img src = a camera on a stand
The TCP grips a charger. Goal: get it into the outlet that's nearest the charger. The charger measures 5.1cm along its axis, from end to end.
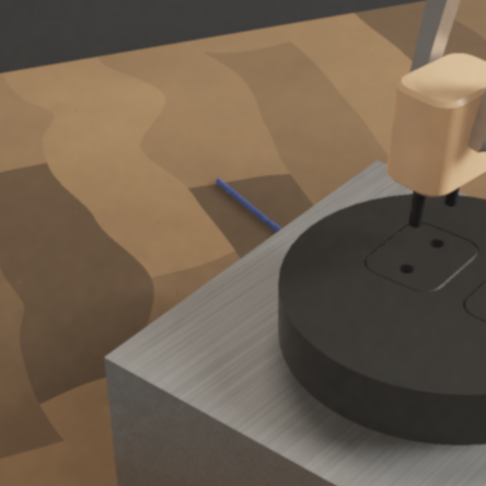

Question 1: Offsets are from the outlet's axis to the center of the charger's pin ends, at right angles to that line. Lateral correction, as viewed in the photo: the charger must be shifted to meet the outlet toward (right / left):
Left
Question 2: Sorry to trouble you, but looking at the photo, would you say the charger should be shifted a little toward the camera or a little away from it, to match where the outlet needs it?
toward
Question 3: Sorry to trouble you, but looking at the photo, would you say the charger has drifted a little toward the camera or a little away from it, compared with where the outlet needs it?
away
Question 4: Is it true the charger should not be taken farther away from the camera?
Yes
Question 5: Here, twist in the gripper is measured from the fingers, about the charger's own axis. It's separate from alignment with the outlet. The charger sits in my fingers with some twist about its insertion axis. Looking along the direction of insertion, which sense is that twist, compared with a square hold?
Counterclockwise
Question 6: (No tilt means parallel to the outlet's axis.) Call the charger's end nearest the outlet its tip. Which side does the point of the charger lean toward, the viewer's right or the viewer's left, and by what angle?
The viewer's left, 2°
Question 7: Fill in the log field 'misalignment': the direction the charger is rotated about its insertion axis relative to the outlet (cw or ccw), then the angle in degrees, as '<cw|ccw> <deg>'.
cw 7
